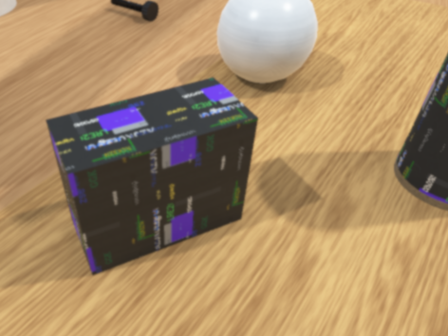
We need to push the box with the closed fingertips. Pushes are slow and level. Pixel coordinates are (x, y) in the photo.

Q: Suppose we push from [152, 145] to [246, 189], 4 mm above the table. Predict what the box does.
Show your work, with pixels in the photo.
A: In the photo, it goes mostly right.
The center of mass is at [154, 174]. Projected to the push's height, it's at [155, 214].
The push's line passes above the center of mass.
Pushing right, above the center of mass, turns it clockwise.
Answer: It slides, and turns clockwise by about 30° (seen from above).
